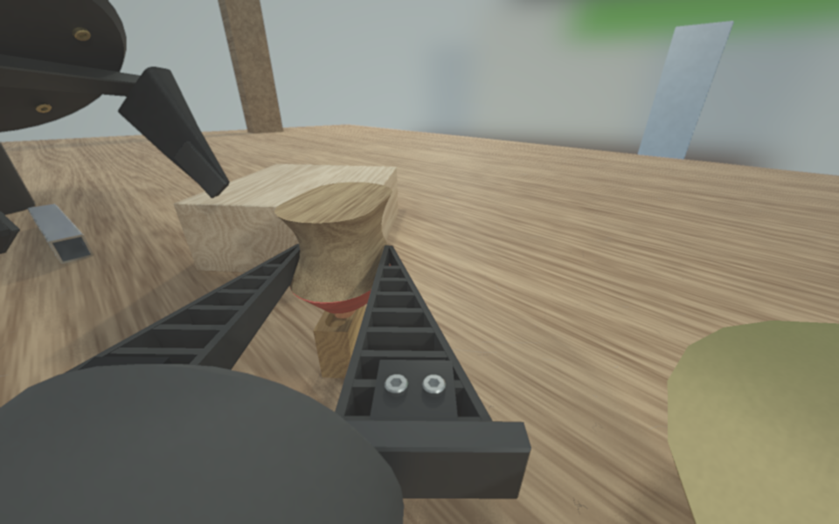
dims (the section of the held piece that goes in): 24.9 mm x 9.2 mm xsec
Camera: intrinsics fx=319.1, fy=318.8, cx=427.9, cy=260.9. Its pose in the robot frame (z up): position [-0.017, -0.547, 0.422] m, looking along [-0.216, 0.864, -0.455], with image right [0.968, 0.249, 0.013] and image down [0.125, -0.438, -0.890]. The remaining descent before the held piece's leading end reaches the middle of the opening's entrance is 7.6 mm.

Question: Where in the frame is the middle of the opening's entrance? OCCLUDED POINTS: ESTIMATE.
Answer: [340, 310]
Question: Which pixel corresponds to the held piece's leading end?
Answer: [351, 303]
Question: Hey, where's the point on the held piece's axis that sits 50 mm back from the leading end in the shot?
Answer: [339, 199]
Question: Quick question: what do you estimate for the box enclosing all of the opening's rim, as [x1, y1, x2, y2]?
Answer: [325, 296, 354, 327]
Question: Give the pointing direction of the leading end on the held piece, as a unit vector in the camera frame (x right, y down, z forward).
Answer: [-0.02, 0.89, 0.46]
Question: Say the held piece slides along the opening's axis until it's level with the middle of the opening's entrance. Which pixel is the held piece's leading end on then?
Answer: [352, 316]
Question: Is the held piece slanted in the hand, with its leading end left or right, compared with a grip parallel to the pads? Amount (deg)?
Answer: 0°
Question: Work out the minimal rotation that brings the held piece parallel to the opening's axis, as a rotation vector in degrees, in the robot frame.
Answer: [0, 0, 0]
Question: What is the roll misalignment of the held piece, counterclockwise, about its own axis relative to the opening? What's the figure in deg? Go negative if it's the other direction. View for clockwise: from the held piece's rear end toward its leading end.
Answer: -8
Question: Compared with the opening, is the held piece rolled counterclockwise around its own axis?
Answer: No
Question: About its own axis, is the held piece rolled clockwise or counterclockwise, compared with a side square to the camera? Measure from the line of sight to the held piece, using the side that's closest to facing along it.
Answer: Clockwise
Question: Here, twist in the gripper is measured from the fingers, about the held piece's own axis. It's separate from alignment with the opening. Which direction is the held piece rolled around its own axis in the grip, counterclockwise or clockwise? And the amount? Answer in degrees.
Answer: Clockwise, 12°
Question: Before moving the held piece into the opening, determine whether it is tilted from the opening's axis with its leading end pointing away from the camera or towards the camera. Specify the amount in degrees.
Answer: 0°
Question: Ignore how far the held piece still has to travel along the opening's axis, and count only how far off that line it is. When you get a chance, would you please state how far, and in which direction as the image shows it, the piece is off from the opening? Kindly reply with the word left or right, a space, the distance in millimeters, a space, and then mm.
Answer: right 5 mm
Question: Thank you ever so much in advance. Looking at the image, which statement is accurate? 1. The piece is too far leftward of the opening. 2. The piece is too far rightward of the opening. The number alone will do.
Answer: 2
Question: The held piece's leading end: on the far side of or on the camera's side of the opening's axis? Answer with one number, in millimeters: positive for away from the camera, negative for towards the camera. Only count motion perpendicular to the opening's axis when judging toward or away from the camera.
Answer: -6
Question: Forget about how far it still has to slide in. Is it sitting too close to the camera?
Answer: Yes
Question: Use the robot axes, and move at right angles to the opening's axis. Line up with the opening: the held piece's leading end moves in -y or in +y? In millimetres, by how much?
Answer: +y, 3 mm
